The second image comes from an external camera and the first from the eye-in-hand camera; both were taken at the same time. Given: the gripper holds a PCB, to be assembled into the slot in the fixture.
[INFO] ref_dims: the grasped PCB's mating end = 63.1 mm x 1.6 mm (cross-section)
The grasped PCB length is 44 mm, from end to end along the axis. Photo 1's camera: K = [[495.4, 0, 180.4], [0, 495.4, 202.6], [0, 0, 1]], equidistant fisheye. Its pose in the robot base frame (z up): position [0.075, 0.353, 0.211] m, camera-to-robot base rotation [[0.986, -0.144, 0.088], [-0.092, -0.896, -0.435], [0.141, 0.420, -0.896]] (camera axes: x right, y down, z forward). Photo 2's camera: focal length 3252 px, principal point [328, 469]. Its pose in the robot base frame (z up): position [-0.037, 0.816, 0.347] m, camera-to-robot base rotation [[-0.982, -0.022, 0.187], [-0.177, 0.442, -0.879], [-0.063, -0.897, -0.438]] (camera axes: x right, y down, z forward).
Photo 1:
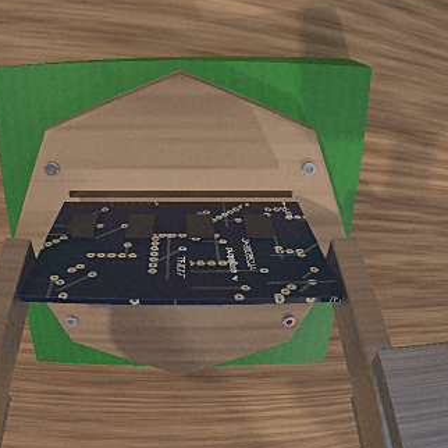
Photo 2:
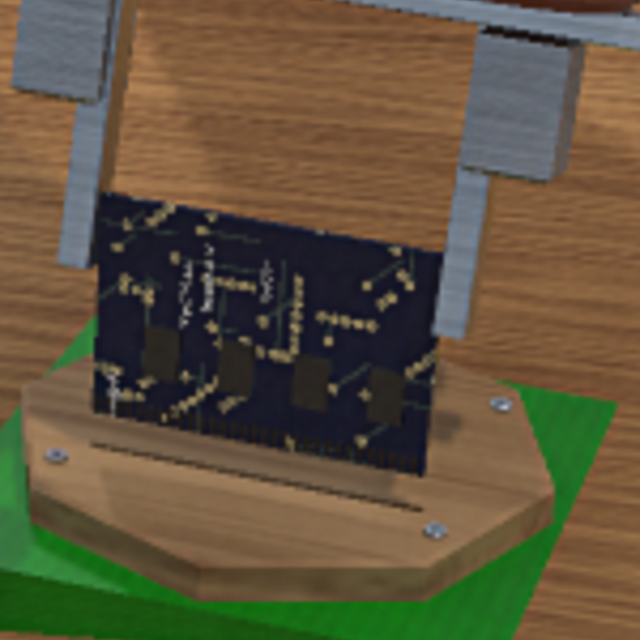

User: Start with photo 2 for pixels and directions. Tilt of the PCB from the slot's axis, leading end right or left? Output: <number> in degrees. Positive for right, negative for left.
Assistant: 0
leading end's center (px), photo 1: [180, 203]
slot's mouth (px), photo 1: [180, 193]
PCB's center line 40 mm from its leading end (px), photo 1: [180, 290]
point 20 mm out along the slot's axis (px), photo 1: [180, 227]
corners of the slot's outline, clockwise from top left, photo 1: [70, 190], [290, 190], [290, 197], [71, 197]
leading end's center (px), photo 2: [256, 443]
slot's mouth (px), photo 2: [255, 476]
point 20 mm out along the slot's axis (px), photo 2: [261, 379]
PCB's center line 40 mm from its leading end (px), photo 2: [271, 243]
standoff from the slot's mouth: 7.0 mm
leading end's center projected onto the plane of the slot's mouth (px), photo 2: [254, 477]
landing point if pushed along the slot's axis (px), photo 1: [180, 193]
